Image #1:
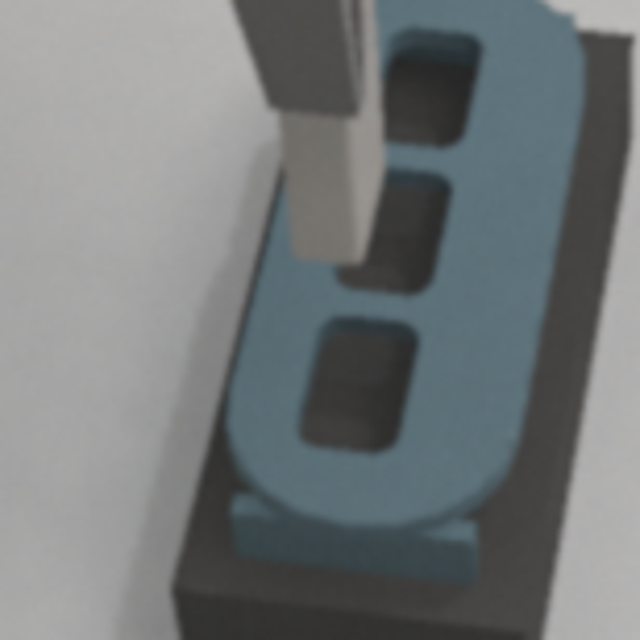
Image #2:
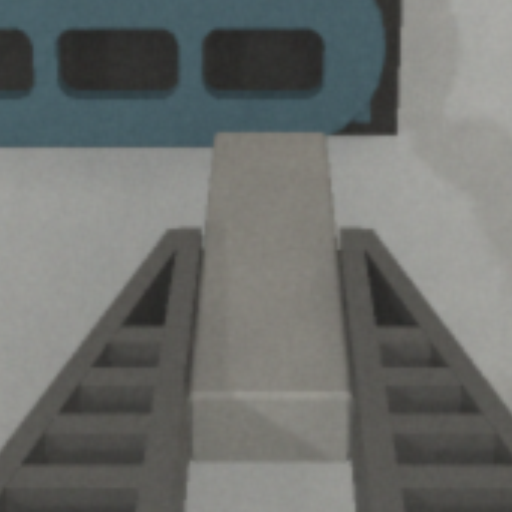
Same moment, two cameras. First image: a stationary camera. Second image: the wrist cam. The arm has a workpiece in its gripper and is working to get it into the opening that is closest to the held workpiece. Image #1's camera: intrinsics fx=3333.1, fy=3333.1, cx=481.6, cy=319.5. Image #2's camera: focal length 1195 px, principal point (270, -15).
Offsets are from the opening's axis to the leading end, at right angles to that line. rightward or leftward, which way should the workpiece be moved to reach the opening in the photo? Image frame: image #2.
leftward
